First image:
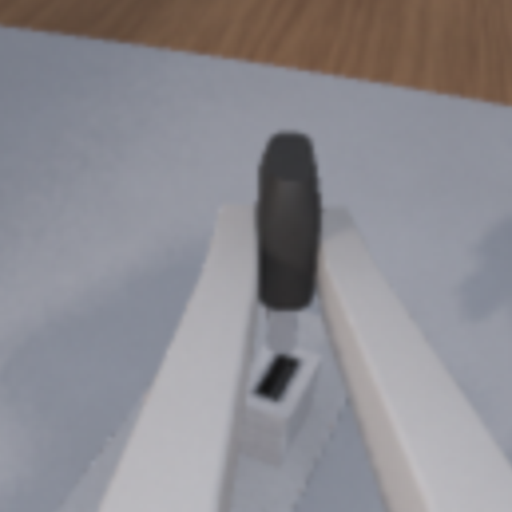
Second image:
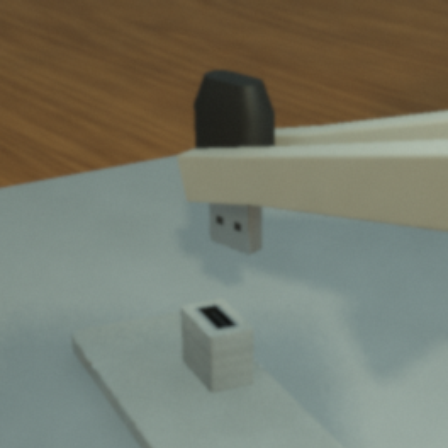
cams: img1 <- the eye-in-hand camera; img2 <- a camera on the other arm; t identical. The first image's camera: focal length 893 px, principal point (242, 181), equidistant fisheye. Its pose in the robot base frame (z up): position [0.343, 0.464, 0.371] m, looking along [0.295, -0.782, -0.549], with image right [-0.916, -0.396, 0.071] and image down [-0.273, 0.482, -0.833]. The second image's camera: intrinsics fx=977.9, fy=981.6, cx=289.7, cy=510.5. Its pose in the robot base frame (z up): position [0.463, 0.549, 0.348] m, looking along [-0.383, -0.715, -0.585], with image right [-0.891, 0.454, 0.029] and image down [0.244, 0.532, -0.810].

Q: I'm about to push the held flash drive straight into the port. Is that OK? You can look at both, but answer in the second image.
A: Not yet. Tilt the held flash drive's top 3.3° away from the viewer, pivoting on its bottom. Roll it 23.6° clockwise, as seen from its top. Shift the held flash drive 4.6 mm to the left and 6.8 mm away from the viewer. Then push it straight in.
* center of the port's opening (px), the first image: (277, 376)
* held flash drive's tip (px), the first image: (280, 327)
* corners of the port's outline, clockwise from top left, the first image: (277, 353), (300, 360), (277, 402), (253, 393)
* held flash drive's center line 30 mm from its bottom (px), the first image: (289, 185)
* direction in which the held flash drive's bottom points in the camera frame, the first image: [-0.02, 0.82, 0.58]
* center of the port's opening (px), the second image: (216, 317)
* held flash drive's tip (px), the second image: (235, 245)
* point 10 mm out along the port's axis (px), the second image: (216, 277)
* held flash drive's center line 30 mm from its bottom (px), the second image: (233, 106)
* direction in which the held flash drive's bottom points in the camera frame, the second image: [-0.02, 0.78, 0.63]
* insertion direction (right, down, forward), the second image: [-0.03, 0.81, 0.59]
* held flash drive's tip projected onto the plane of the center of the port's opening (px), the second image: (236, 329)
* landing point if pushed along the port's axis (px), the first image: (269, 407)
